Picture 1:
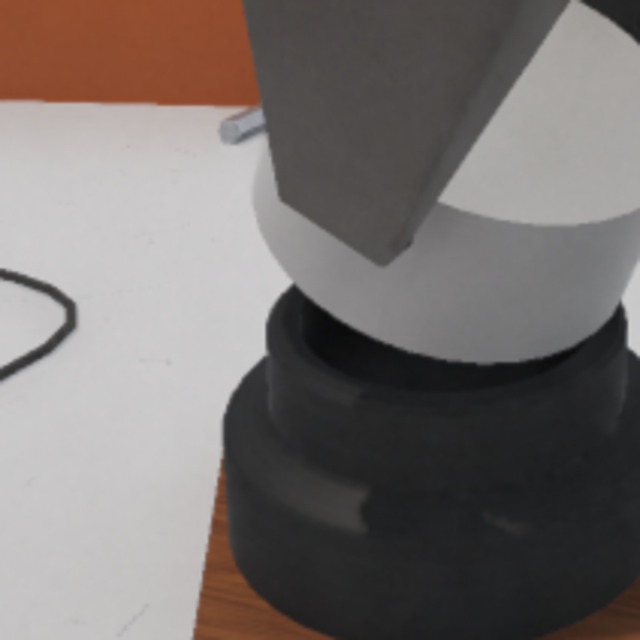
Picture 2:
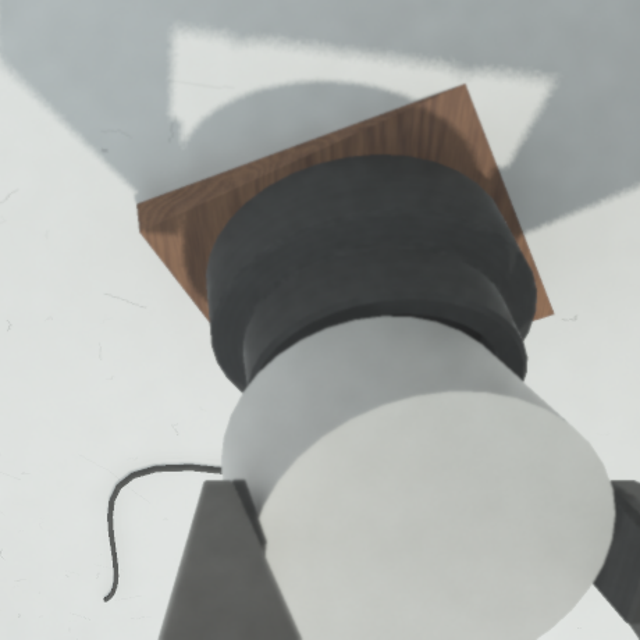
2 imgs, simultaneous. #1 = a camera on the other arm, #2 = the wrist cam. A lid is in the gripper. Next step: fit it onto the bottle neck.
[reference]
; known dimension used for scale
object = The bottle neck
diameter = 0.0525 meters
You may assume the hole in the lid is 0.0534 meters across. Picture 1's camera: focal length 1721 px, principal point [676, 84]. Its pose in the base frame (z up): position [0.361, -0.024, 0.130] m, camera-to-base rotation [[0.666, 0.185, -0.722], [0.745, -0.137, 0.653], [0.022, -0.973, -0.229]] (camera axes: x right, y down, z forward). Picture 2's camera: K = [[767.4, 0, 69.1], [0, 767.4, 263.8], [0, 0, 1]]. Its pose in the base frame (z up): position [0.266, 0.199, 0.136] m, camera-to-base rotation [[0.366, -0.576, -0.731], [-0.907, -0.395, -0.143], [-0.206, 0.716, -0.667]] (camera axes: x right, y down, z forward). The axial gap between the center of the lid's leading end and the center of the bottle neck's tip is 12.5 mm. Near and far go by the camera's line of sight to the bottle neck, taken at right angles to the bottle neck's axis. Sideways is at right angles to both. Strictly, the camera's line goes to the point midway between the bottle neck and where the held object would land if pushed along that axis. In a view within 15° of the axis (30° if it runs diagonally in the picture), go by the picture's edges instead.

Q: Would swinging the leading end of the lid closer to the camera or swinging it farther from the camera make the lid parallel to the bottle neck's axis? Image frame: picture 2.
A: Closer
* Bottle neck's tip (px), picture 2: [383, 390]
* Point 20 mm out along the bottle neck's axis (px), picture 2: [408, 477]
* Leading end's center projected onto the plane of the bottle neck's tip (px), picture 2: [356, 398]
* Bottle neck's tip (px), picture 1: [448, 312]

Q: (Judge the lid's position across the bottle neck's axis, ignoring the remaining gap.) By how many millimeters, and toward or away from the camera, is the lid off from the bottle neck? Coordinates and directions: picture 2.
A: 1.3 mm away from the camera.

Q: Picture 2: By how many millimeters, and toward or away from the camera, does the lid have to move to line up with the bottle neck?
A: 1.3 mm toward the camera.
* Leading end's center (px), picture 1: [446, 219]
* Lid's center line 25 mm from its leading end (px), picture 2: [427, 542]
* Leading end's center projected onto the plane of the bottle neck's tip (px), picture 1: [446, 294]
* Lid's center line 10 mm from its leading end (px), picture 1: [464, 169]
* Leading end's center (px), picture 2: [369, 451]
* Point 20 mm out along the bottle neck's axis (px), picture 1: [448, 189]

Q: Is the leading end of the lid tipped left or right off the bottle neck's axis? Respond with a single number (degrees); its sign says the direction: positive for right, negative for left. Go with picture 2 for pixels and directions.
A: -12

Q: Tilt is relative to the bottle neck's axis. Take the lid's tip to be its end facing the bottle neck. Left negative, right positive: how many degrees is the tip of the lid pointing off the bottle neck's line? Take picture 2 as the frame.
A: -12°
